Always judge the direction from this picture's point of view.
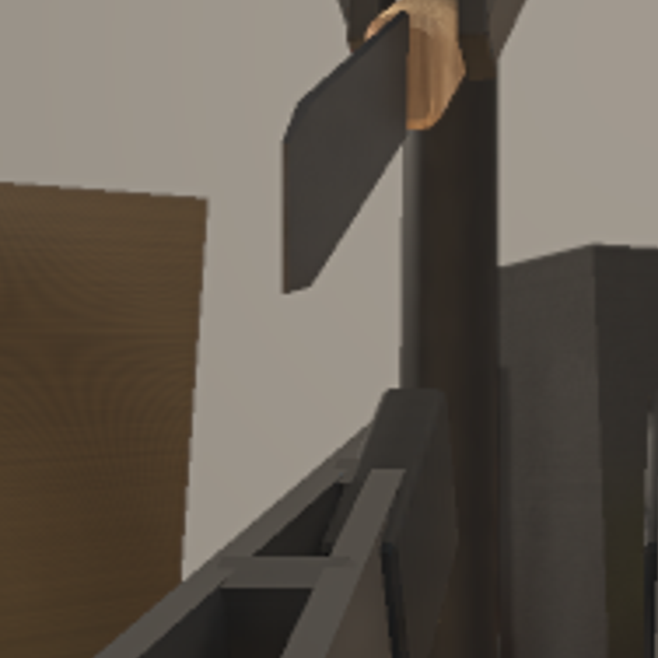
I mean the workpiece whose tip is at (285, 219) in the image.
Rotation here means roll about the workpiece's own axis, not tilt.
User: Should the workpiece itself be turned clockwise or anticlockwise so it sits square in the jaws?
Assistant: Anticlockwise
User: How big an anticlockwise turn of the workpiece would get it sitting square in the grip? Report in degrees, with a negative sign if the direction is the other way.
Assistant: 6
